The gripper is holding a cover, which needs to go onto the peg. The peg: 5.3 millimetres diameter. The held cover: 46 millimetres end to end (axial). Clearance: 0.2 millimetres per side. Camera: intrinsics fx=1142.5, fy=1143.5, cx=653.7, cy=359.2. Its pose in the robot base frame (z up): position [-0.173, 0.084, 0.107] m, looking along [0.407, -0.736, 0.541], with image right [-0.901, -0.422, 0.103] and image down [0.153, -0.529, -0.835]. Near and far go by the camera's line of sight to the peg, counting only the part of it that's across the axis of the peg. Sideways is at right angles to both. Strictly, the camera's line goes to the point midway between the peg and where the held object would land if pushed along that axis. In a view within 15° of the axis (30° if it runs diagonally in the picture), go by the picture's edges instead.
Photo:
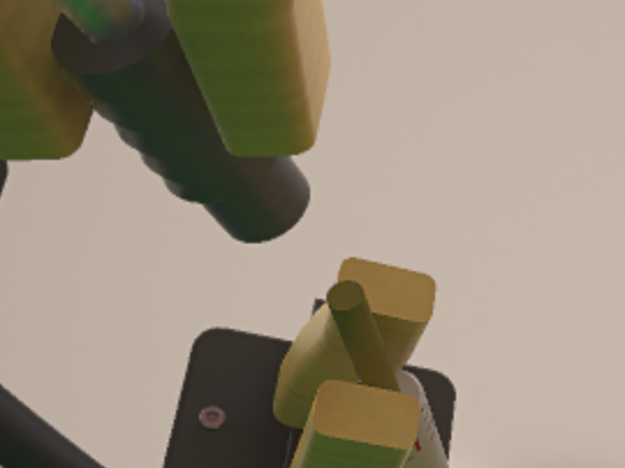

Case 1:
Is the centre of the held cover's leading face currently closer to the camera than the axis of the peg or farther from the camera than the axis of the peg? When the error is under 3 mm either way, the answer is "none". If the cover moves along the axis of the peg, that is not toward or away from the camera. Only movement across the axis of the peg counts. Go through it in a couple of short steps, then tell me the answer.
Leading end at (266, 204), peg at (344, 295)
Gap along the axis ≈ 30.3 mm
Pushed straight on, it lands at (332, 354)
Its miss has a component of 51.0 px closer to the camera
Scale that way ≈ 5.8 px/mm
Offset = 51.0 / 5.8 = 8.8 mm
So: closer

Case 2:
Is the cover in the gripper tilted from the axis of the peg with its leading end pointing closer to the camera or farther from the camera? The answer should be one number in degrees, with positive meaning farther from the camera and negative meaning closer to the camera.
1

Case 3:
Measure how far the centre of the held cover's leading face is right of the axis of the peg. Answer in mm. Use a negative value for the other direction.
-4.5

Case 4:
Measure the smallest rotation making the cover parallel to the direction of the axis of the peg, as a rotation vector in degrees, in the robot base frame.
[6, 3, 9]

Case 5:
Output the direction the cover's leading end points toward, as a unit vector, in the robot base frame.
[0.27, -0.96, 0.11]

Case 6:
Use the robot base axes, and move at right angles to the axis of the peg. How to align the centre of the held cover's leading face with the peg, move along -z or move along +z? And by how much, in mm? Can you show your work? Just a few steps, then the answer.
Move right ≈ 4.5 mm, along [-0.77, -0.36, 0.53]
Move farther from the camera ≈ 8.8 mm, along [0.49, 0.22, 0.85]
z: 4.5 × 0.53 + 8.8 × 0.85 = 9.9 mm
So: +z, 9.9 mm

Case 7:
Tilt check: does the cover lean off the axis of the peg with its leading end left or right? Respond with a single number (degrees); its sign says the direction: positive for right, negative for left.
11

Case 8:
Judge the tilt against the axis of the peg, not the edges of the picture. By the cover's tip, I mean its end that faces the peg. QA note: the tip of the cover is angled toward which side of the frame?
Right
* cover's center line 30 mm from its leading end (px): (109, 13)
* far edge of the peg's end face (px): (339, 282)
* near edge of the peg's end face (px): (350, 309)
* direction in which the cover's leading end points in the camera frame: [0.17, 0.45, 0.88]
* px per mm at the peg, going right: 7.4
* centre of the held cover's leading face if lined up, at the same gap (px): (284, 140)
